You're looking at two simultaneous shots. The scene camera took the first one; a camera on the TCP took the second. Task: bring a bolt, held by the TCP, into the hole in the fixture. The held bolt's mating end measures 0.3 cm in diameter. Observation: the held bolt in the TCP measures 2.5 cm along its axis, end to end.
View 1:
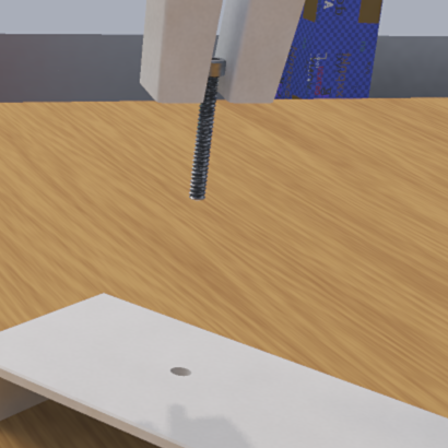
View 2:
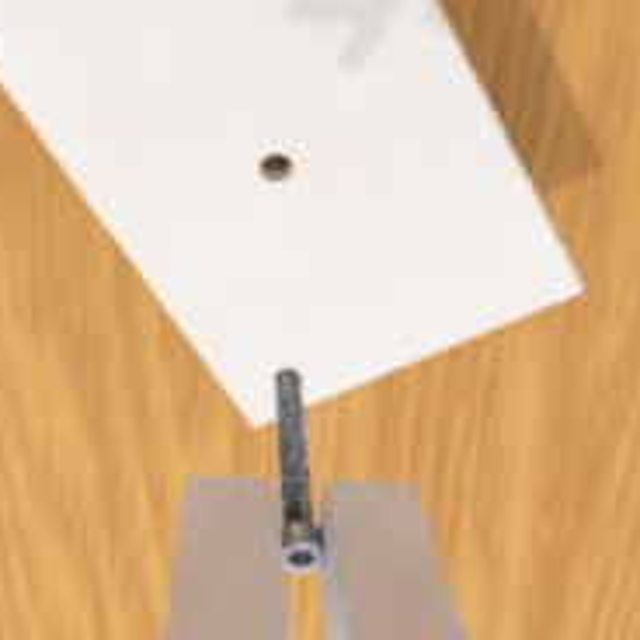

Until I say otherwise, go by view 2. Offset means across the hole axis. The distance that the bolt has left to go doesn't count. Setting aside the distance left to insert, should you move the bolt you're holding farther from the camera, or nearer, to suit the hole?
Nearer

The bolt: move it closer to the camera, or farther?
Closer
